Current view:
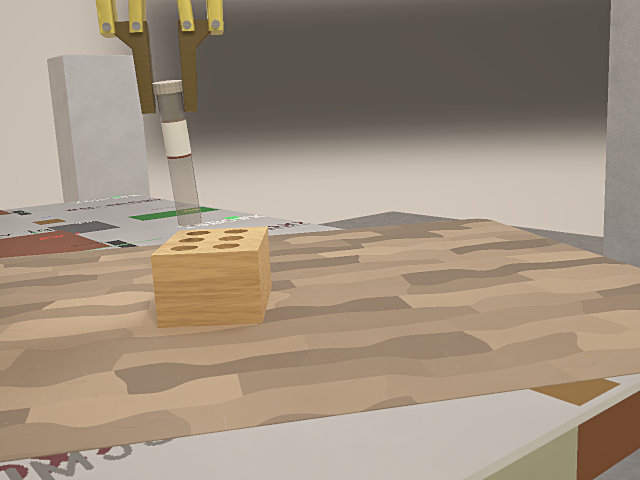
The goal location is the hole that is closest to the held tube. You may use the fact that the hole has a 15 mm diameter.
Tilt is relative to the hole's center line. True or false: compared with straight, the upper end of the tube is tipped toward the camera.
True
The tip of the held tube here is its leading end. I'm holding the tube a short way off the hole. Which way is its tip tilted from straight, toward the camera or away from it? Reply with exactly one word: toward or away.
away
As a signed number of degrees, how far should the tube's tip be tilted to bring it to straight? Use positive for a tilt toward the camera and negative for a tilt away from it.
+7.6°
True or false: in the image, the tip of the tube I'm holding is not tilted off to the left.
True
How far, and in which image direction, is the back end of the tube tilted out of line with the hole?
4.2° to the left
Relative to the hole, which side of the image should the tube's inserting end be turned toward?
Left
